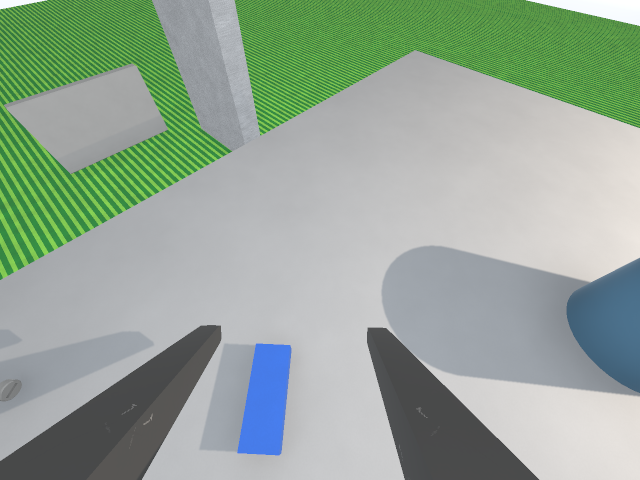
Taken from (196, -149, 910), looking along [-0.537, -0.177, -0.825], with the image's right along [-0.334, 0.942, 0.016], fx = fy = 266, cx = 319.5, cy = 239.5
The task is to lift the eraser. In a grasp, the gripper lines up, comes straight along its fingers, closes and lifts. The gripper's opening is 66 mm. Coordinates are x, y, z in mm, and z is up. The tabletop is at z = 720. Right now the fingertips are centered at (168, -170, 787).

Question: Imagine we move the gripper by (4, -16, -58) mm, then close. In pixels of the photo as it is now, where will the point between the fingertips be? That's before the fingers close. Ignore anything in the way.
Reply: (274, 355)

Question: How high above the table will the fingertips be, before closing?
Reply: 8 mm

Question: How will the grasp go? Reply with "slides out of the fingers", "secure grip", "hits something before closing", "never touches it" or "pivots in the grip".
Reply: secure grip

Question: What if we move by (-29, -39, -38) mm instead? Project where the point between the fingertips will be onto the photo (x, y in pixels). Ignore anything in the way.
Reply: (259, 285)

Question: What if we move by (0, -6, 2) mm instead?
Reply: (281, 326)

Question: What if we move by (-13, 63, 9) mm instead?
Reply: (448, 350)

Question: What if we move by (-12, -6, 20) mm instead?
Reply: (287, 287)
